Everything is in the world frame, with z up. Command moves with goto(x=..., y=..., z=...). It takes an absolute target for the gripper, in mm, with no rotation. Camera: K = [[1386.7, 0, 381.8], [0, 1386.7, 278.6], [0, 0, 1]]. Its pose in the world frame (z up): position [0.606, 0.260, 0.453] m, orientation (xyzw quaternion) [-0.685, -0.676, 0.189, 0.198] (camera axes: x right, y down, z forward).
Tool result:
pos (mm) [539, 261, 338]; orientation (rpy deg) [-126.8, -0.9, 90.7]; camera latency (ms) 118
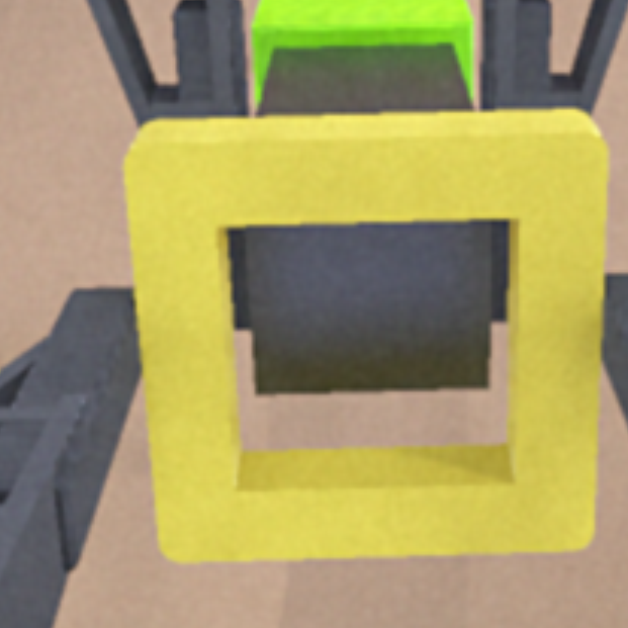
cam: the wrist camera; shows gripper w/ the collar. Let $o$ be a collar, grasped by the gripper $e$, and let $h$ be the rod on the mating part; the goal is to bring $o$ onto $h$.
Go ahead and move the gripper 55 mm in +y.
goto(x=539, y=316, z=338)
